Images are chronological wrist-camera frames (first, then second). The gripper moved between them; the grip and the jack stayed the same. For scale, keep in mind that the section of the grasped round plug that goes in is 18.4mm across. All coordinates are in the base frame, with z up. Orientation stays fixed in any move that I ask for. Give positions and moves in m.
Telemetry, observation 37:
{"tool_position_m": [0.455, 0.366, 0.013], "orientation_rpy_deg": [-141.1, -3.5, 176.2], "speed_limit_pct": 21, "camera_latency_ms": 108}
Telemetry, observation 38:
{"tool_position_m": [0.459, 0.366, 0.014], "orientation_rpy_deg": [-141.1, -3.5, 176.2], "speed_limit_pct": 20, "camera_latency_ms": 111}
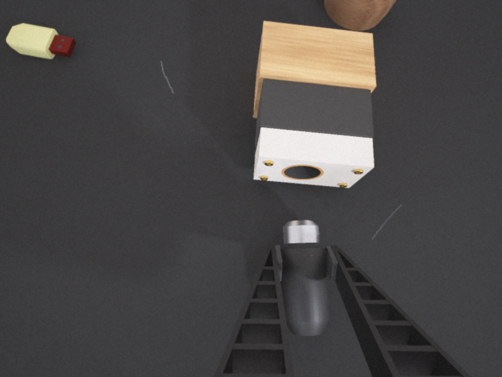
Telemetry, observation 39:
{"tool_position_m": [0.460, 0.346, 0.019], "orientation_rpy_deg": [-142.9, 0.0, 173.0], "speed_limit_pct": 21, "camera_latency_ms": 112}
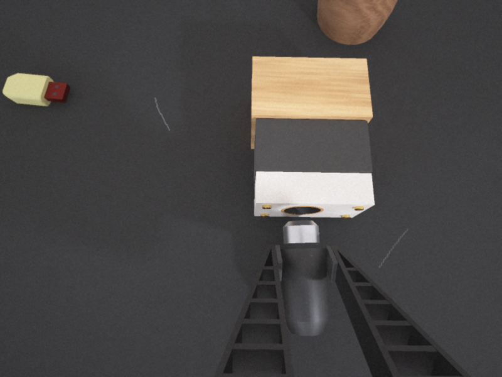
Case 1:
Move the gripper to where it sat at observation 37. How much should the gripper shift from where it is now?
[-0.005, 0.020, -0.006]
